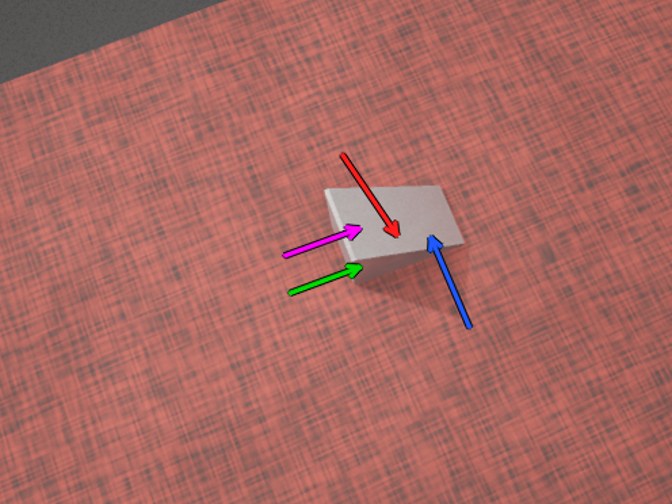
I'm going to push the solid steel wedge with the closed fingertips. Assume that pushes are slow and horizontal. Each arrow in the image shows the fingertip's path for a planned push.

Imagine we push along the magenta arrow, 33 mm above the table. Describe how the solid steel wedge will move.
It slides along with almost no turn.
